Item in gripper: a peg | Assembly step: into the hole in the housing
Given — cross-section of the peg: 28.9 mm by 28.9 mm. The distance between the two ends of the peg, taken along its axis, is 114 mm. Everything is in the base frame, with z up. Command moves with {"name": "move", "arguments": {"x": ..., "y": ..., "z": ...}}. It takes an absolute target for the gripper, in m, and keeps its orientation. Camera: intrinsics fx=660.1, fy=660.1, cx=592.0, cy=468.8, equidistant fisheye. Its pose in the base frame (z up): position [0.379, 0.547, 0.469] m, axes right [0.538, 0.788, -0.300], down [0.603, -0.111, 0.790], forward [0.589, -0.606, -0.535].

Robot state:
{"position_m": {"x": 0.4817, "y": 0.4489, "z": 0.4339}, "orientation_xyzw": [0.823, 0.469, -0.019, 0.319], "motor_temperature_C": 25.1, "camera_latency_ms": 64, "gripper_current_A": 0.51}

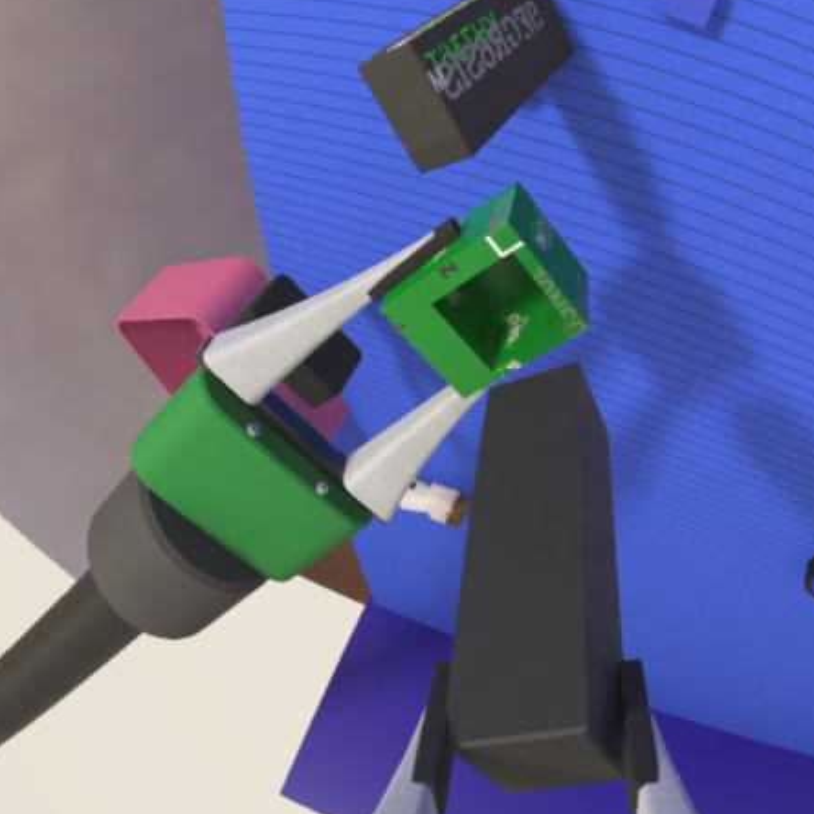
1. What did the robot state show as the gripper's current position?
{"x": 0.4817, "y": 0.4489, "z": 0.4339}

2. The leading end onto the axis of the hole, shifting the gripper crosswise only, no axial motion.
{"name": "move", "arguments": {"x": 0.4497, "y": 0.4530, "z": 0.4322}}

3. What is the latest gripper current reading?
0.51 A
